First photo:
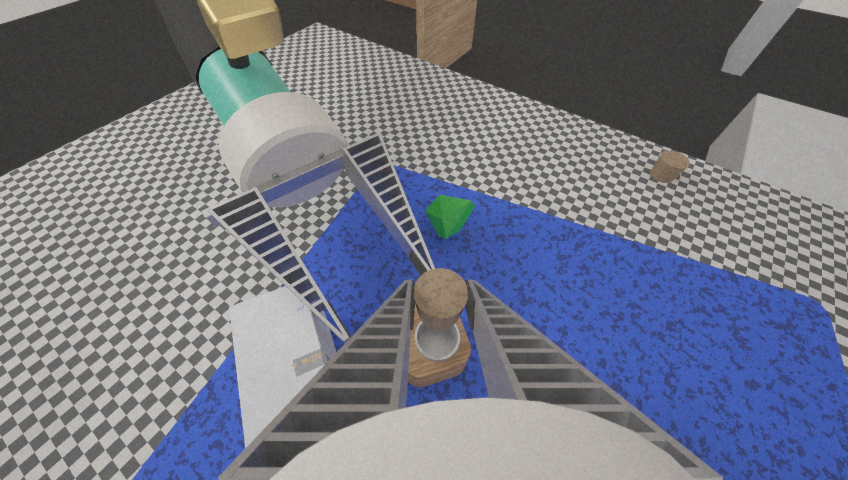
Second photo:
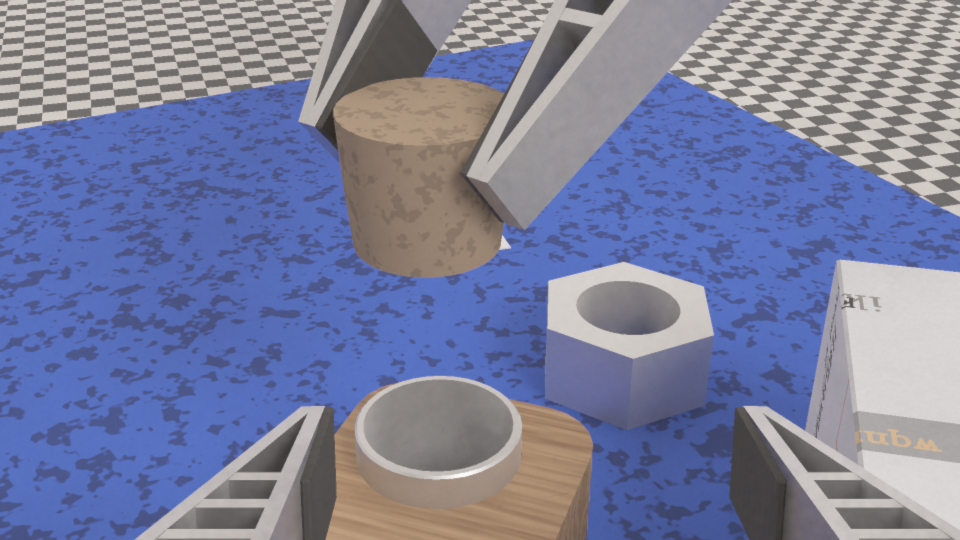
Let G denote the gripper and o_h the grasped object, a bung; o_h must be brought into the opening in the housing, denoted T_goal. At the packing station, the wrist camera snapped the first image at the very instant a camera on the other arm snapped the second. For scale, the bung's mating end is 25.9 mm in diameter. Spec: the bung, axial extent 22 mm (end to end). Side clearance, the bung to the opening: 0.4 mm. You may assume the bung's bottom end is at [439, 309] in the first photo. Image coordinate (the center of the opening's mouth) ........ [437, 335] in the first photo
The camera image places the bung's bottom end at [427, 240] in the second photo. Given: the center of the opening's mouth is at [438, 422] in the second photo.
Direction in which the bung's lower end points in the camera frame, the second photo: [-0.01, 0.87, 0.49]
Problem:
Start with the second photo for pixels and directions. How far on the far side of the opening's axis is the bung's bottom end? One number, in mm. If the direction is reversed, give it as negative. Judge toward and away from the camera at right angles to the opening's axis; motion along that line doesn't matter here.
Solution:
-2.1
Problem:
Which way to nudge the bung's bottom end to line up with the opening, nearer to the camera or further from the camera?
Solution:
Further
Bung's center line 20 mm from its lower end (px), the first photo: [440, 294]
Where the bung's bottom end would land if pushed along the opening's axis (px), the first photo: [436, 332]
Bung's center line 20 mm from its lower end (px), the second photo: [425, 124]
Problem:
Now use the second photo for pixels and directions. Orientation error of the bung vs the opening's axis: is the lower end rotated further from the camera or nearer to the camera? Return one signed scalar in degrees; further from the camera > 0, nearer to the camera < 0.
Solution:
0
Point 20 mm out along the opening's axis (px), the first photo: [438, 325]
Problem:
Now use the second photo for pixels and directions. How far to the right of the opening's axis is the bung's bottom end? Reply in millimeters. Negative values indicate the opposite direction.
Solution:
-1.3
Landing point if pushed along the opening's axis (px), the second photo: [431, 430]
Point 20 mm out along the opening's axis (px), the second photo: [437, 328]
